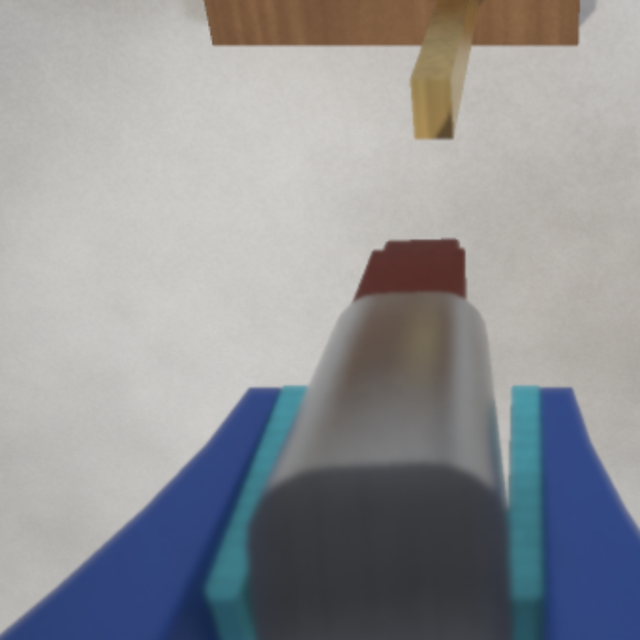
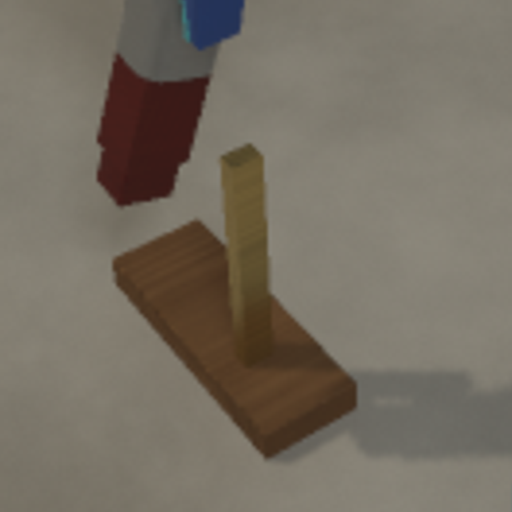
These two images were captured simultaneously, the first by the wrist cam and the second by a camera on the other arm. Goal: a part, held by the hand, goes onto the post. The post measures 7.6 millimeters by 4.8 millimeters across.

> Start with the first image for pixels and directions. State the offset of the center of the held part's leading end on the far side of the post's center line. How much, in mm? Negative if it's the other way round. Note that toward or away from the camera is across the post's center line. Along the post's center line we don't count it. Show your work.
The first image: leading end at (424, 284), post at (432, 109)
The second image: leading end at (134, 187), post at (241, 155)
Let g be the gap along the axis, d the offset away from the first image's camera, and s the offset to the right in the first image
s ≈ 3.8 mm
In the first image it looks 22.5 mm out along the axis: 0.37 g + 0.93 d - 0.04 s = 22.5
In the second image it looks -5.0 mm out along the axis: 0.76 g - 0.18 d - 0.63 s = -5.0
Solving: g = 2.1 mm, d = 23.5 mm
=> +23.5
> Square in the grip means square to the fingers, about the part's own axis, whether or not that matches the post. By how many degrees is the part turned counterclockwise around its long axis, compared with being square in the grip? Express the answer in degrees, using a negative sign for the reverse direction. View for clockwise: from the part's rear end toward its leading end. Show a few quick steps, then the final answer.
Across its leading end, its midline runs from (387, 286) to (460, 283)
Square in the fingers, that would run from (387, 285) to (460, 283)
So it's rolled about 1° counterclockwise
=> +1
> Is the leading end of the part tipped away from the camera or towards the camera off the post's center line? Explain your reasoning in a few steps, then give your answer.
If it were straight, the part would be seen about 33° from end-on
It's seen about 17° from end-on
Its rear end leans 33 - 17 = 16° towards the camera, so its leading end points away from the camera
=> away
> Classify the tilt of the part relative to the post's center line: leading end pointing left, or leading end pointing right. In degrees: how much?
0 degrees
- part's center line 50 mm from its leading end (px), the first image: (399, 468)
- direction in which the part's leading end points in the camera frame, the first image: [-0.08, -0.26, 0.96]
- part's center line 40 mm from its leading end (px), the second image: (174, 17)
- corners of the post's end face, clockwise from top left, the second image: (219, 156), (250, 142), (263, 154), (232, 169)
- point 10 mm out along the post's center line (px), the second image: (238, 118)
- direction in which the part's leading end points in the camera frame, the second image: [-0.29, 0.76, 0.58]
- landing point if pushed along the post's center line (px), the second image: (135, 195)
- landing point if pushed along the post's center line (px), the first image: (425, 276)
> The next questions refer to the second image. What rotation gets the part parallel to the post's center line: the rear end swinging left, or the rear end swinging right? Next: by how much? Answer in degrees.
left, 17 degrees
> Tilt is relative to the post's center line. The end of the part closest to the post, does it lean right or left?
It leans left.
